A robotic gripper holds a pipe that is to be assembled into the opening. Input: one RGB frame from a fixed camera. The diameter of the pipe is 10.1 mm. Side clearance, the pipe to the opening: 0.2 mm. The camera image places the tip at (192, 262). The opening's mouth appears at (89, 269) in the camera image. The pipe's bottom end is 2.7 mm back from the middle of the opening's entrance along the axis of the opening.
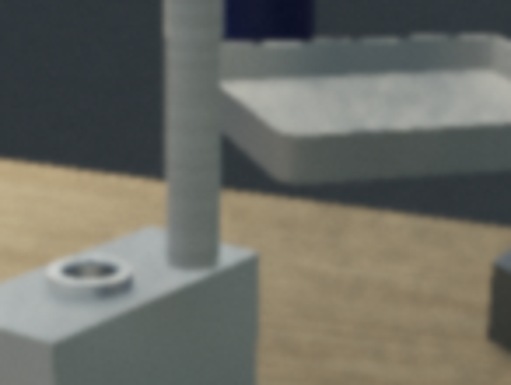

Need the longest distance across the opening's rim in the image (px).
56
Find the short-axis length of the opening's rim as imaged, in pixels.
18
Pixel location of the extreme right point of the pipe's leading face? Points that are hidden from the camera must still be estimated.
(219, 262)
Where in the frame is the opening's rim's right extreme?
(117, 269)
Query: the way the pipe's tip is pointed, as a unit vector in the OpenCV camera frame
[-0.04, 0.94, 0.35]
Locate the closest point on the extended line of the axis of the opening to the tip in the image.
(89, 256)
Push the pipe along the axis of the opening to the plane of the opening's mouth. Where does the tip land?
(192, 276)
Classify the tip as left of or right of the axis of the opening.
right
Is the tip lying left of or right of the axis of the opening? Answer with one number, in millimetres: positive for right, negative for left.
19
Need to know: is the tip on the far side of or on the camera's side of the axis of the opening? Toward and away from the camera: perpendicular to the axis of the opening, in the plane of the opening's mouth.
camera's side
